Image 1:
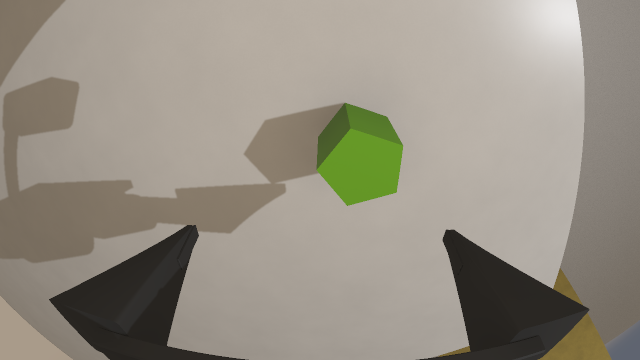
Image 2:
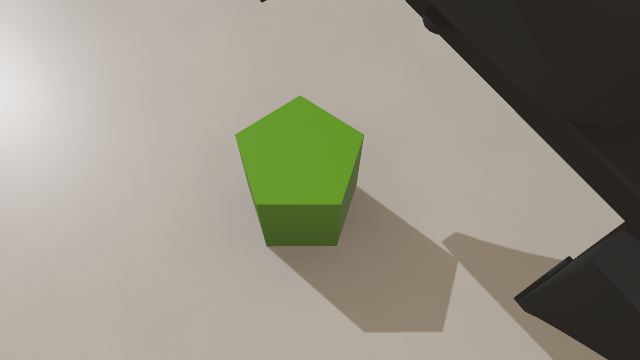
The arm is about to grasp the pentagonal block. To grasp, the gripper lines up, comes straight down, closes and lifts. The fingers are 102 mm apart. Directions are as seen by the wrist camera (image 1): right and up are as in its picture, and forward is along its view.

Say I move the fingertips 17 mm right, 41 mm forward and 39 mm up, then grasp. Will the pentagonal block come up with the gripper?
Yes

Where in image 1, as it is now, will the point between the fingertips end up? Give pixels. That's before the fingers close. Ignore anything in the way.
(351, 146)

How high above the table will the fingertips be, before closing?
10 mm

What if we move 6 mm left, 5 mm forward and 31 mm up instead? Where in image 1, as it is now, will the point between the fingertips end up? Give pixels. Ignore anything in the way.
(305, 157)

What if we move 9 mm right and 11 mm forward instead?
(341, 230)

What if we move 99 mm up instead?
(320, 3)

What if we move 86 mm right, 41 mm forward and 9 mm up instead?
(469, 201)

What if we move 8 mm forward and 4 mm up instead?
(320, 222)

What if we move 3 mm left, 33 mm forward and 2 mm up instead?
(315, 219)

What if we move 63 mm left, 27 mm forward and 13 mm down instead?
(199, 246)

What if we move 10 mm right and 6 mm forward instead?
(343, 232)
